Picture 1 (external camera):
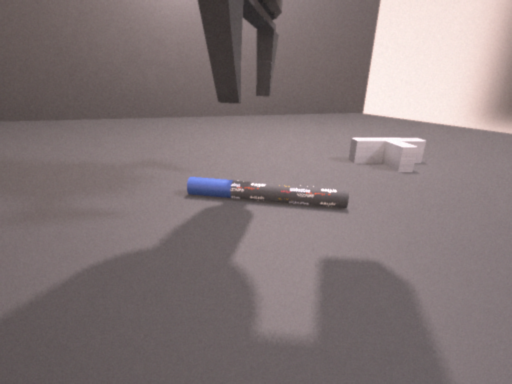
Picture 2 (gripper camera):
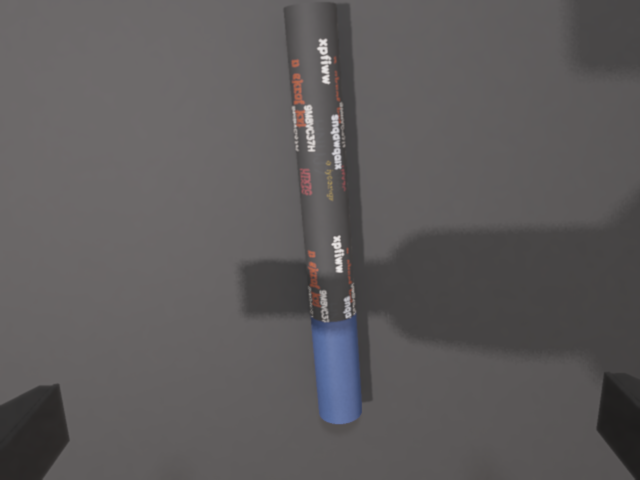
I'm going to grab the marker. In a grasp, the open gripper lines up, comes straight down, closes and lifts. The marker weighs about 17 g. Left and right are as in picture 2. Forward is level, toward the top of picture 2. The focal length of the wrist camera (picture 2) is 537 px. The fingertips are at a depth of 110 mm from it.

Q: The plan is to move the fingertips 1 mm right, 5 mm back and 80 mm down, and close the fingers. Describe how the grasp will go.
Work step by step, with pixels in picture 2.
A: Open fingertips: [173, 290] and [485, 283]
Their height above the table: 6 mm
Way in: clear.
The fingers overlap it by 10 mm from their tips.
Width at the pads: 16 mm
Once gripped, the pads press on it head-on.
Weight: about 17 g
Center of mass: [327, 231], 21 mm horizontally from the middle of where it's gripped
The pads can hold that.
Answer: It's held firmly, and lifts cleanly.

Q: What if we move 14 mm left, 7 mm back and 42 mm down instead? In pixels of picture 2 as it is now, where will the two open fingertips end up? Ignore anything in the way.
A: [85, 347] and [472, 338]

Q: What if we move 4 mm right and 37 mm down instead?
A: [143, 332] and [549, 323]
